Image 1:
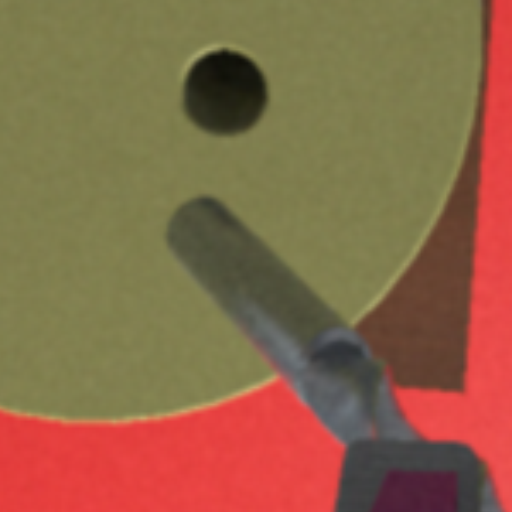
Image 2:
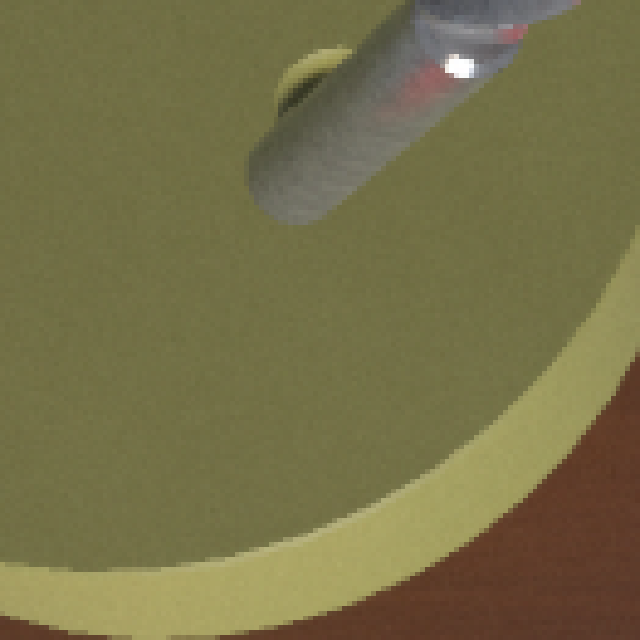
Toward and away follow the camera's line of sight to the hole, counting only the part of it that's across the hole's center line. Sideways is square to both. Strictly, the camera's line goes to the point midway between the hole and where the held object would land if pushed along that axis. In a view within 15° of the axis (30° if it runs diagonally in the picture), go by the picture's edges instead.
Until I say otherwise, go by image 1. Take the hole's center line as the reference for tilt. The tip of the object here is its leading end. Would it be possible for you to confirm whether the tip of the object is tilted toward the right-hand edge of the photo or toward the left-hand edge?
It is tilted toward the left-hand edge.

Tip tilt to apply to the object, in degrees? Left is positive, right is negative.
-26°

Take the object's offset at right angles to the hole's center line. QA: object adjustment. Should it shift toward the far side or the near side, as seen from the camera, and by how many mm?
Near side, 11 mm

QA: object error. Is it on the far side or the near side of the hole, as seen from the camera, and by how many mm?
Far side, 11 mm
